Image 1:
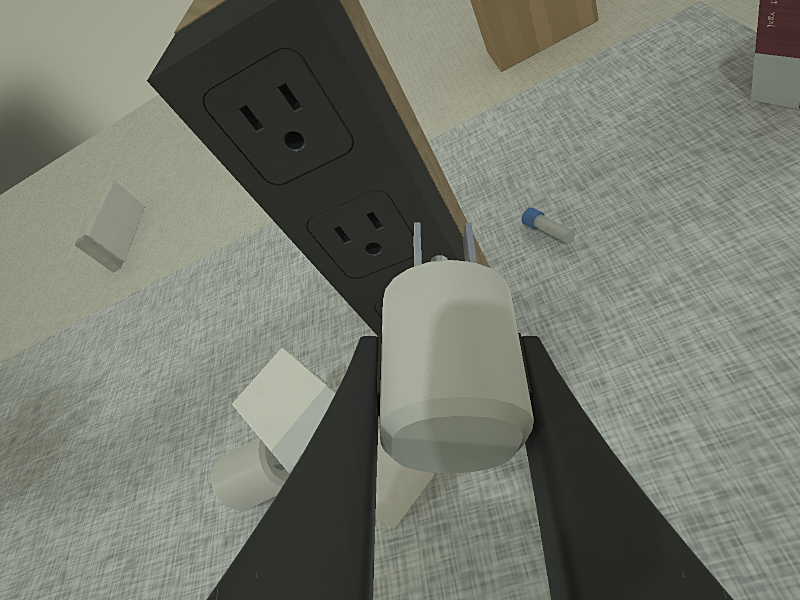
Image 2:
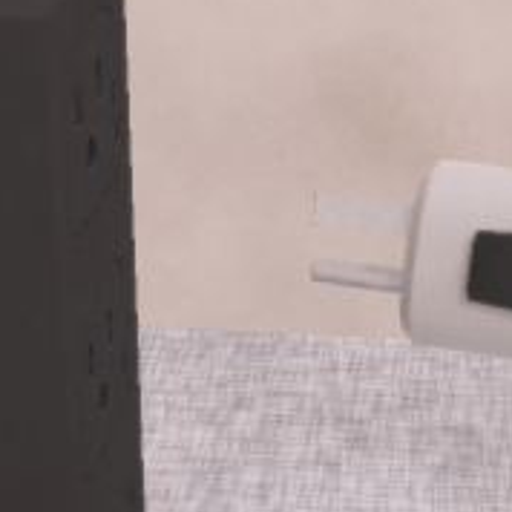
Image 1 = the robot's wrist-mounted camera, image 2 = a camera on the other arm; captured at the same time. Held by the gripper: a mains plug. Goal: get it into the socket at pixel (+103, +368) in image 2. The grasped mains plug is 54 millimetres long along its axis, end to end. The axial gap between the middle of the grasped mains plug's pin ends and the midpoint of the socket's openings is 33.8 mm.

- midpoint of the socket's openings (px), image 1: (365, 238)
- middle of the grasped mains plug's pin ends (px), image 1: (440, 244)
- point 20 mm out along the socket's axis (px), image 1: (366, 280)
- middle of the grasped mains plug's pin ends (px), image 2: (316, 237)
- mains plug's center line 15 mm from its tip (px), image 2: (395, 248)
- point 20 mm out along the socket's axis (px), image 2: (211, 379)
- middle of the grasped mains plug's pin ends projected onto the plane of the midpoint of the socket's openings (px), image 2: (140, 223)
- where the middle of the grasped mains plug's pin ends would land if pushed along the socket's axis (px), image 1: (426, 170)
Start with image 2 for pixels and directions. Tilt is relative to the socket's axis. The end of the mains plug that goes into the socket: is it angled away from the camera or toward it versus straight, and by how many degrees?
Away from the camera, 4°
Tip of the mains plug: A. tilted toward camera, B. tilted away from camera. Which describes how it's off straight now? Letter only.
B
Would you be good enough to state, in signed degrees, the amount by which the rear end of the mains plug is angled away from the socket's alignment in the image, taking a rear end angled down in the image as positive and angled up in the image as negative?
+3°
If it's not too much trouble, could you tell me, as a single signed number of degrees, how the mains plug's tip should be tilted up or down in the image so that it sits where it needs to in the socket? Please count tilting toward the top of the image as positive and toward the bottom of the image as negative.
-3°
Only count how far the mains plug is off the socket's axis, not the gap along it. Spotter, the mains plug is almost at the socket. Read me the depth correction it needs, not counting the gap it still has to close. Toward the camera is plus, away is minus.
+19.2 mm
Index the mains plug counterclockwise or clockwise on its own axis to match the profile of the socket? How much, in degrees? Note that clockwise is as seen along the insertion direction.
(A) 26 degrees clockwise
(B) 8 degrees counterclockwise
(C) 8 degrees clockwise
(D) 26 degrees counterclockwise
D
